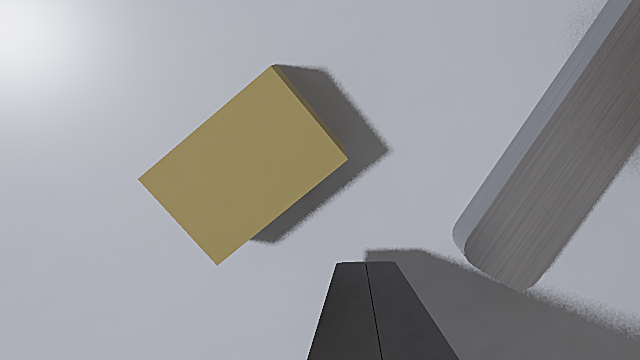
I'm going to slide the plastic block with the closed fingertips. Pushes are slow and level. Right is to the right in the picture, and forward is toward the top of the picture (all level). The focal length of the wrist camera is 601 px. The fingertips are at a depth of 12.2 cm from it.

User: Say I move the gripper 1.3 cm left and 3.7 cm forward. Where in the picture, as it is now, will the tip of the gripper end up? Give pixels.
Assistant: (297, 90)

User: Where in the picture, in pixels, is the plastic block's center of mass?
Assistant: (247, 160)

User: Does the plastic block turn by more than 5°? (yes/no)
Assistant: yes
